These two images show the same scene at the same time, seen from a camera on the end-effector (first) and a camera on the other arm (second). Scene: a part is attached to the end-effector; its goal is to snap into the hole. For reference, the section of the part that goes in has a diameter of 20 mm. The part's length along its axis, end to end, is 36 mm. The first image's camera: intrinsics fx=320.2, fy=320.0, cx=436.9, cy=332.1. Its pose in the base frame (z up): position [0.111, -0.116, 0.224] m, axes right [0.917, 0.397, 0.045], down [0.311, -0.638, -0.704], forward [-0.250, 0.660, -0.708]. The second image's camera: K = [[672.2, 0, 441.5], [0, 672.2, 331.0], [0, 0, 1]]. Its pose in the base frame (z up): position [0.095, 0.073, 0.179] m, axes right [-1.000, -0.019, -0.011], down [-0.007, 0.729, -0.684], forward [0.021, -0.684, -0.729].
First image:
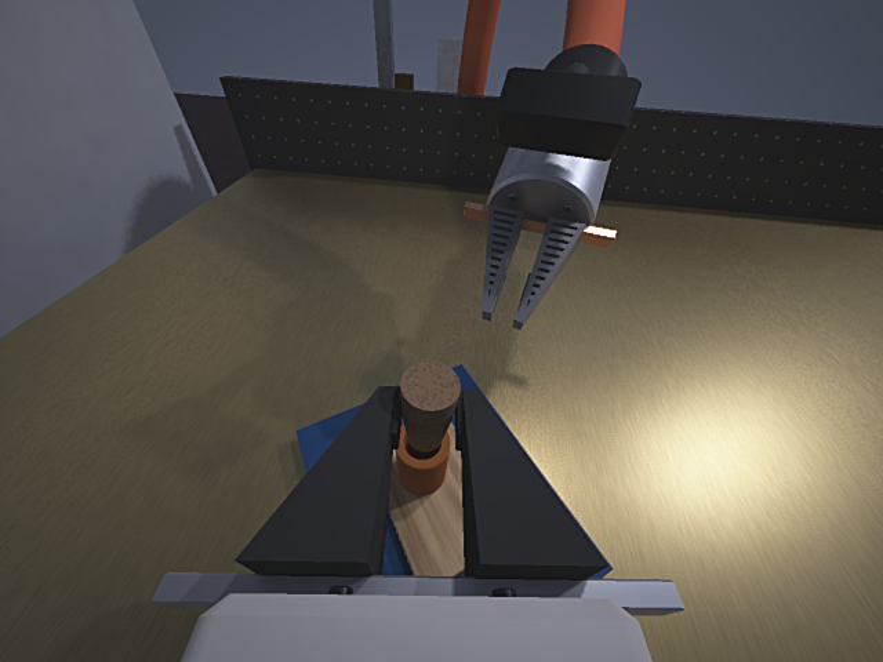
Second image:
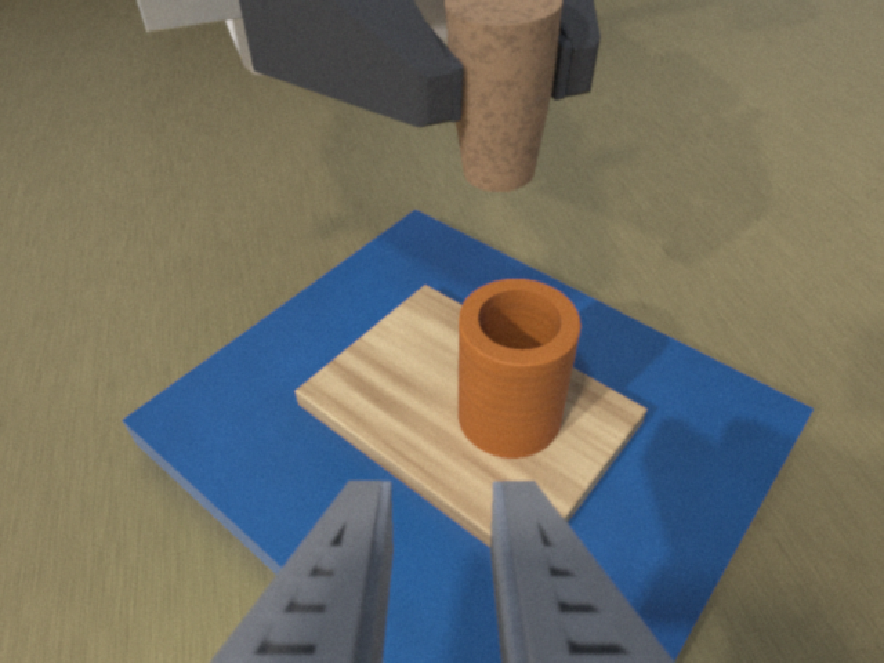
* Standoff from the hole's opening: 34 mm
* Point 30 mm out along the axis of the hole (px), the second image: (529, 220)
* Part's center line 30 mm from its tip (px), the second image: (502, 35)
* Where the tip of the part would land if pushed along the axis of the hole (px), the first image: (423, 466)

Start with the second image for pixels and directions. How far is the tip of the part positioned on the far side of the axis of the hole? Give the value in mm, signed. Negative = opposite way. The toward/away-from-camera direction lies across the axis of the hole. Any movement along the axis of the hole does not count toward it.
+11

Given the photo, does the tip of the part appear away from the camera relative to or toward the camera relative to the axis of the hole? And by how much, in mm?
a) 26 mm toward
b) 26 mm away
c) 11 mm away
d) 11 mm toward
c
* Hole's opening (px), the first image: (422, 441)
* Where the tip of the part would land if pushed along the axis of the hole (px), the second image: (492, 285)
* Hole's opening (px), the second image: (519, 318)
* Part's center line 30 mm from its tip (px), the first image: (429, 394)
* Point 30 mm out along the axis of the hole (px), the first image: (423, 411)
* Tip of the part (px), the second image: (499, 170)
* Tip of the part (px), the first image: (425, 434)
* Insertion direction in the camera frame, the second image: [0.01, 0.68, 0.73]

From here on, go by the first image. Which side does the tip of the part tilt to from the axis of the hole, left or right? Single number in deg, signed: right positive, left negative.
-2

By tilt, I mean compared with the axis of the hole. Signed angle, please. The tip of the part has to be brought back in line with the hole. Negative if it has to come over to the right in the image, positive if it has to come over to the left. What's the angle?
-2°

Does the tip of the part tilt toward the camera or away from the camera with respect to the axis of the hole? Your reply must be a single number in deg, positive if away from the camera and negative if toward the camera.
0
